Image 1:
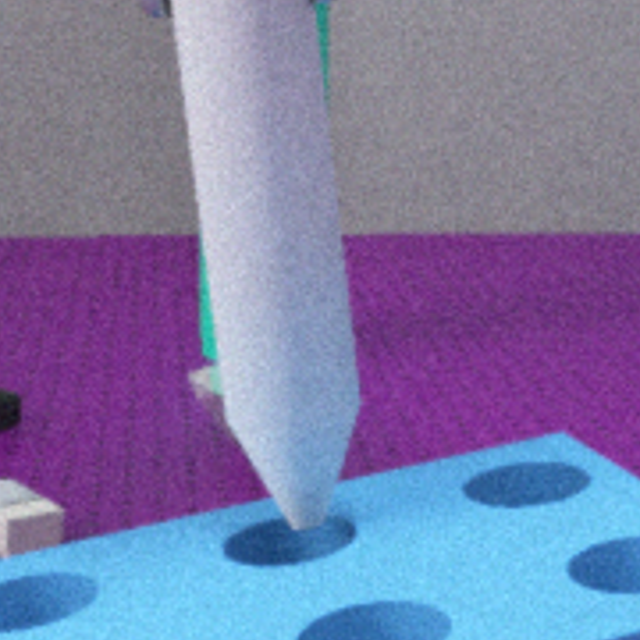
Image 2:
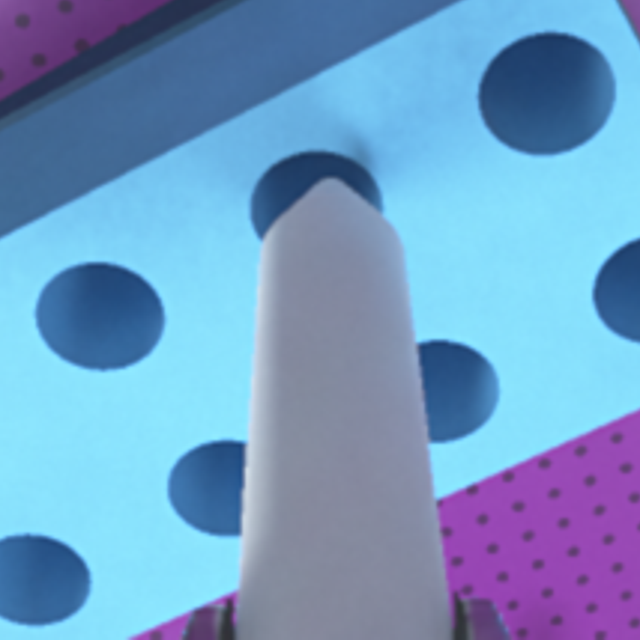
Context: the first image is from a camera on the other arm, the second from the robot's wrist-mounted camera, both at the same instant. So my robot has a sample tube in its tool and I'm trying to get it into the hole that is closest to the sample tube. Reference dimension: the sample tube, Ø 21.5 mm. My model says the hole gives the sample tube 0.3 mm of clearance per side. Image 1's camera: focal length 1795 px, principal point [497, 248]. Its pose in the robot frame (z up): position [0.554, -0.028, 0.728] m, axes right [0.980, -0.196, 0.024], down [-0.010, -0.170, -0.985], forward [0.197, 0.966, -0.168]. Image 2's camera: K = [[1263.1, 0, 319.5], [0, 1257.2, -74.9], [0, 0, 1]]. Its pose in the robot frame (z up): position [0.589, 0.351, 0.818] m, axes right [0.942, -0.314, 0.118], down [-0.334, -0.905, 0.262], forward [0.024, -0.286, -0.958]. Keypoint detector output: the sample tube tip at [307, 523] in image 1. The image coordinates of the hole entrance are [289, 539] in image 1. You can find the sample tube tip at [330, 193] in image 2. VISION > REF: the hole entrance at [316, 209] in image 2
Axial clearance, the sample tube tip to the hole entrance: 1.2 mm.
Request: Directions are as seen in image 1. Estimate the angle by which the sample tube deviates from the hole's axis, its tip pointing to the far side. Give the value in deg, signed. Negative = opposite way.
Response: 0

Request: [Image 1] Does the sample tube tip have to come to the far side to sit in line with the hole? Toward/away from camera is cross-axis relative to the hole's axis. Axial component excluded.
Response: no

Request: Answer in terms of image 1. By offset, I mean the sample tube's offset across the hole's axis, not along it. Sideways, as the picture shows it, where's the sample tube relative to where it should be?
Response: Too far right
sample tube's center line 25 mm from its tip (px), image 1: [289, 376]
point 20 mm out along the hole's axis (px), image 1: [275, 421]
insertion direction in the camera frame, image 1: [0.09, 0.97, 0.22]
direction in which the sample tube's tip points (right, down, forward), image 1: [0.09, 0.97, 0.22]
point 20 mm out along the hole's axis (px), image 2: [317, 281]
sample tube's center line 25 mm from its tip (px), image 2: [333, 284]
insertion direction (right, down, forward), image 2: [-0.01, -0.32, 0.95]
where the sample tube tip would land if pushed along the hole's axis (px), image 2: [330, 189]
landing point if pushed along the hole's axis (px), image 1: [308, 530]

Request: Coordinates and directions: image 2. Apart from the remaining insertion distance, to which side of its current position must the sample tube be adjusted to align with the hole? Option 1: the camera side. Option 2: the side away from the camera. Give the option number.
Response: 2

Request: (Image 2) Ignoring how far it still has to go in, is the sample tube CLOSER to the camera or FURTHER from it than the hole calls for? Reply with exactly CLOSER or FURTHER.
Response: CLOSER
